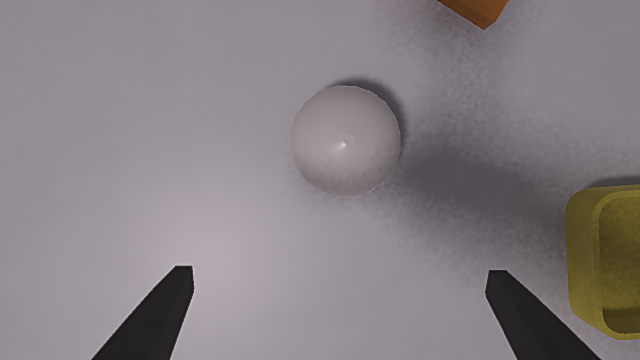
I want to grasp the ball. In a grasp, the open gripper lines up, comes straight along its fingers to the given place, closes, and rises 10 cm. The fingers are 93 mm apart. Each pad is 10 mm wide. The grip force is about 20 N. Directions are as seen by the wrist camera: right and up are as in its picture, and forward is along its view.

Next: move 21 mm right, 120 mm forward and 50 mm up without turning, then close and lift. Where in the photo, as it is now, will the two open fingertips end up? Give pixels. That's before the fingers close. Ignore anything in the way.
[286, 146] and [451, 149]

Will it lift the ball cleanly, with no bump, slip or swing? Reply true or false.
true

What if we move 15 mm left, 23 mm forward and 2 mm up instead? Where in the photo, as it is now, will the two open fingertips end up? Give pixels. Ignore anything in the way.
[169, 260] and [424, 263]

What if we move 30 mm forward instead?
[214, 261] and [459, 264]

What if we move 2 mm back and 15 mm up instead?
[191, 229] and [489, 233]

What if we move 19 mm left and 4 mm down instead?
[133, 288] and [427, 292]

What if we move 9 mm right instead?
[222, 277] and [515, 281]
